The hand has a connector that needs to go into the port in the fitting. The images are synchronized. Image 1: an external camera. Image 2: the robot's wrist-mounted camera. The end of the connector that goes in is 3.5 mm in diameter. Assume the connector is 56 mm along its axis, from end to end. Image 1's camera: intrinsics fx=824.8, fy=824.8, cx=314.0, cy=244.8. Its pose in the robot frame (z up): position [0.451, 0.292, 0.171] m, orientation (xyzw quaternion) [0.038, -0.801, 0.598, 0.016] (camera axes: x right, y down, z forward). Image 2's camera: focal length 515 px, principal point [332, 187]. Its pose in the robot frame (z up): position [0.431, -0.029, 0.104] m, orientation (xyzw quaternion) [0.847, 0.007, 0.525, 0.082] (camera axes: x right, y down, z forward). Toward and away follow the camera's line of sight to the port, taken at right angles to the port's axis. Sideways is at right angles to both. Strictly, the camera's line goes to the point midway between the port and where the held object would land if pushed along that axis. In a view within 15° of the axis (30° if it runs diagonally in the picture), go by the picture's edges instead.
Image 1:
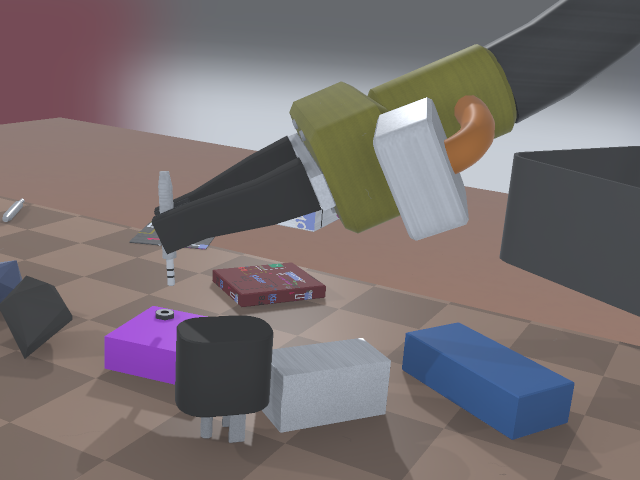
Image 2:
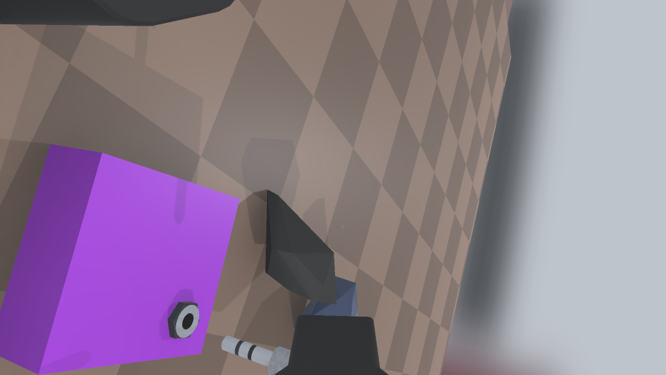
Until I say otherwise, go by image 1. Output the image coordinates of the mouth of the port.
[164, 312]
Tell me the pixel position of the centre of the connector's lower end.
[171, 285]
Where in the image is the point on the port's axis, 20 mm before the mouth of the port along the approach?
[165, 273]
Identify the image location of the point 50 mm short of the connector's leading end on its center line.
[165, 183]
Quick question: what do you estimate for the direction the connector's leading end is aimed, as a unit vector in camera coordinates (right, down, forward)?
[0.02, 0.98, 0.21]
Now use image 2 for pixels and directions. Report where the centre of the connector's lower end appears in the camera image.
[223, 342]
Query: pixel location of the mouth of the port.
[187, 321]
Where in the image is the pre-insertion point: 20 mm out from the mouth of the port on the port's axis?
[251, 342]
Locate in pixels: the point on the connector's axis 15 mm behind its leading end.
[278, 362]
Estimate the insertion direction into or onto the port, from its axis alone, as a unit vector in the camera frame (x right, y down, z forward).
[-0.89, -0.15, 0.43]
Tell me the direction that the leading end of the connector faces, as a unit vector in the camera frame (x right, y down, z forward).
[-0.92, -0.21, 0.34]
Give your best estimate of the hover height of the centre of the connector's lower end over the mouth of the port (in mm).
14.0 mm
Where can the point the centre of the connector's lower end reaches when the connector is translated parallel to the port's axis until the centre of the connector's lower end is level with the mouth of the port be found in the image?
[179, 326]
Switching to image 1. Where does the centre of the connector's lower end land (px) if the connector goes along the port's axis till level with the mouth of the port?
[170, 312]
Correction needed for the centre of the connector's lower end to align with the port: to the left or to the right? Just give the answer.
left
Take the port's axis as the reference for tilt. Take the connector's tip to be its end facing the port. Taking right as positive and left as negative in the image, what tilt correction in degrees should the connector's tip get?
-5°
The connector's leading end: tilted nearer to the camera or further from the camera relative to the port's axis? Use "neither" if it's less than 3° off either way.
nearer
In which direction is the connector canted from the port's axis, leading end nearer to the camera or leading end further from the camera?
nearer
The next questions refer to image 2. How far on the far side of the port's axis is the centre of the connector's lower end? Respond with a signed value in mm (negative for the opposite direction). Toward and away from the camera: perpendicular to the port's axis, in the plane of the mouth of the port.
-2.2
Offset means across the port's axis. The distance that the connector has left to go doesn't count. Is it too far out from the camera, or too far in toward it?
Too far in toward the camera, 2.2 mm.
